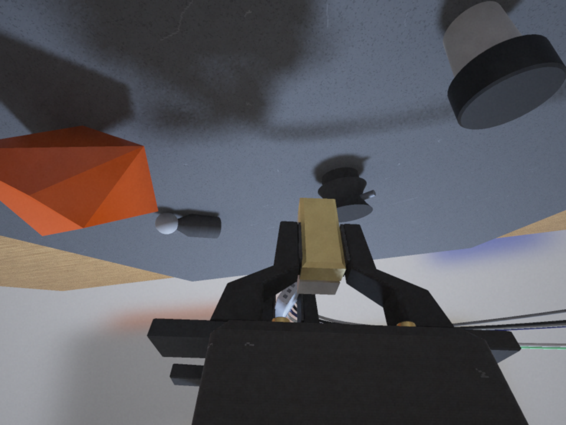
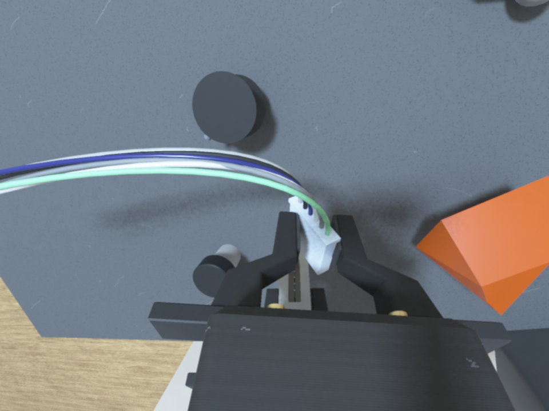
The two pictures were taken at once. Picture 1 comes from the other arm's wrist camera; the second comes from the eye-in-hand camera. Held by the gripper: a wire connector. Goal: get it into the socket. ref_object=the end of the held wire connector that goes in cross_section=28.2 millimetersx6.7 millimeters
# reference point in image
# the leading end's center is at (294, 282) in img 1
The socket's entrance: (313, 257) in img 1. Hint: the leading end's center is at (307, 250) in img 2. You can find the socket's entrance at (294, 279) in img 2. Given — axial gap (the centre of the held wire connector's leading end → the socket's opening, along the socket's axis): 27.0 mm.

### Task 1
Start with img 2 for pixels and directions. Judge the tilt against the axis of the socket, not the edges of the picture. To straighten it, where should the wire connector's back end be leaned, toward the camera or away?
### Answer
It should be leaned away from the camera.
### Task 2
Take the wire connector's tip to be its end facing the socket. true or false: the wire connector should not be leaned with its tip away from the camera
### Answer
true
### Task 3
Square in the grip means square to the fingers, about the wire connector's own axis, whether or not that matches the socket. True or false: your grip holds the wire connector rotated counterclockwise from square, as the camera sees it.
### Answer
True
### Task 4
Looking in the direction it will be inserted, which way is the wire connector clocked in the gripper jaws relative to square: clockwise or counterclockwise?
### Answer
Counterclockwise
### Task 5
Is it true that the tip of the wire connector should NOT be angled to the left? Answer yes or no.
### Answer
yes
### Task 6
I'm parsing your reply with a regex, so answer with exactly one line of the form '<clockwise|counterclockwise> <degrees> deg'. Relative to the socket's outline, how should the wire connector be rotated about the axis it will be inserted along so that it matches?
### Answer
clockwise 31 deg
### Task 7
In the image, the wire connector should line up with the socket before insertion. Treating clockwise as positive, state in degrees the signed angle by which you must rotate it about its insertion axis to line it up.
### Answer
+31°
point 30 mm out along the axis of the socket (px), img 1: (307, 285)
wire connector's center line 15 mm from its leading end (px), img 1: (290, 295)
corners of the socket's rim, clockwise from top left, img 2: (288, 258), (299, 258), (301, 302), (288, 302)
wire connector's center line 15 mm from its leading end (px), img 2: (310, 232)
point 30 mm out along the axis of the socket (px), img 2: (291, 247)
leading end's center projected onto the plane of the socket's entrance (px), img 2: (307, 278)
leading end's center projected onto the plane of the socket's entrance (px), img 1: (298, 257)
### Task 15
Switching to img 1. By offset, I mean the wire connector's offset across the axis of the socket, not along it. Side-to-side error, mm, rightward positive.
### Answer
-7.6 mm
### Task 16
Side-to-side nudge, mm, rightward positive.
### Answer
7.6 mm
